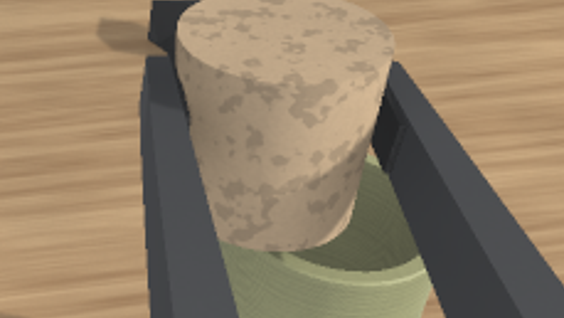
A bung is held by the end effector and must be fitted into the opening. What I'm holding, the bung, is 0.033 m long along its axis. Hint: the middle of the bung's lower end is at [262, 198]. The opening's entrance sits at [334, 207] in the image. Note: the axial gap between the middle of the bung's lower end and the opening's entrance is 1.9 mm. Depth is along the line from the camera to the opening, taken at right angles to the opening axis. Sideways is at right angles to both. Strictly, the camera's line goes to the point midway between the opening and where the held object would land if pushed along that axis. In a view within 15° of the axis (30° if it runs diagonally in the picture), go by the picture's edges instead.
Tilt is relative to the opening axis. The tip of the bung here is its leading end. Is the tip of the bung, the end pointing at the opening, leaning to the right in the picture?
Yes
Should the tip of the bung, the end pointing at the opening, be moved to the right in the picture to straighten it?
No
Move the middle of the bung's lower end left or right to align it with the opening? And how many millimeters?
12 mm right
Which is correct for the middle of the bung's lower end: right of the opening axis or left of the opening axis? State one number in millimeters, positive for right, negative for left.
-12
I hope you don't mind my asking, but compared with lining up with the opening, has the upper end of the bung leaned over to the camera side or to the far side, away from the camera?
Far side
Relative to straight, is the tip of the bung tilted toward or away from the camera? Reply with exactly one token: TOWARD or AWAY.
TOWARD
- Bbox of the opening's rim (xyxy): [242, 151, 431, 271]
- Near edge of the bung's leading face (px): [247, 248]
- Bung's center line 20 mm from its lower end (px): [274, 100]
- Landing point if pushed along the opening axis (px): [260, 206]
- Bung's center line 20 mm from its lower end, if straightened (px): [282, 105]
